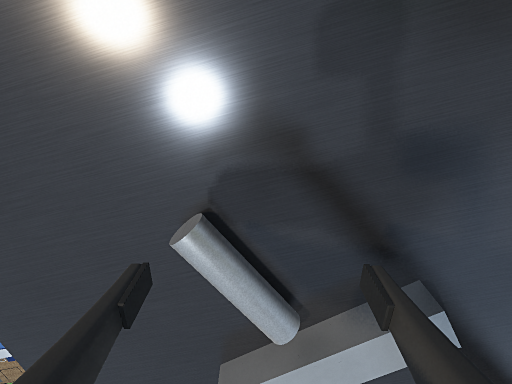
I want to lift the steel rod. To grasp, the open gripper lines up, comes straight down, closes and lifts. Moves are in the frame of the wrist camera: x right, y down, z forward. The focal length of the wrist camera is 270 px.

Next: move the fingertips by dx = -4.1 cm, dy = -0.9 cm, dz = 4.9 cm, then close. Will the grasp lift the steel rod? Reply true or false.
false

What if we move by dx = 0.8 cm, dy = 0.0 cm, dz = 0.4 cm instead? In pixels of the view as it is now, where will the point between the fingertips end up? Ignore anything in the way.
(275, 271)

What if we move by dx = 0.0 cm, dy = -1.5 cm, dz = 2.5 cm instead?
(256, 229)

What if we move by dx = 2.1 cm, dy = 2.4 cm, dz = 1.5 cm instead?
(301, 315)

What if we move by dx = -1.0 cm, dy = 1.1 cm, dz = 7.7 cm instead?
(241, 256)
